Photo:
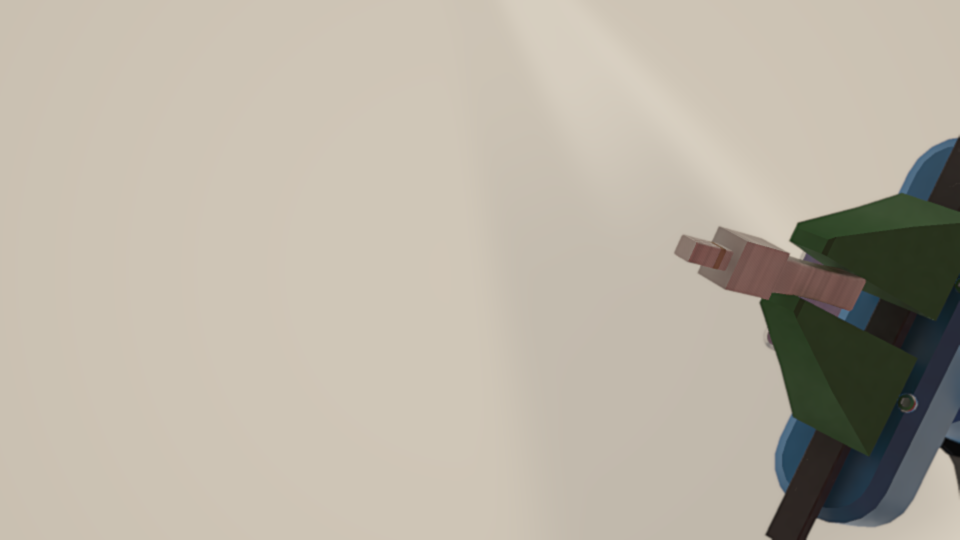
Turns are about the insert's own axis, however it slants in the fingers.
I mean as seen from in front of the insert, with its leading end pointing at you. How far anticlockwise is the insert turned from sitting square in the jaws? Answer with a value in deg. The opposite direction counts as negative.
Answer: -6
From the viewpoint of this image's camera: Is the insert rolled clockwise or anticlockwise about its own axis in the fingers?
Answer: clockwise
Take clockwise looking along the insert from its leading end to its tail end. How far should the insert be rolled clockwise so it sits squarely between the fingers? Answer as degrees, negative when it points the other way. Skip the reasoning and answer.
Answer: -6
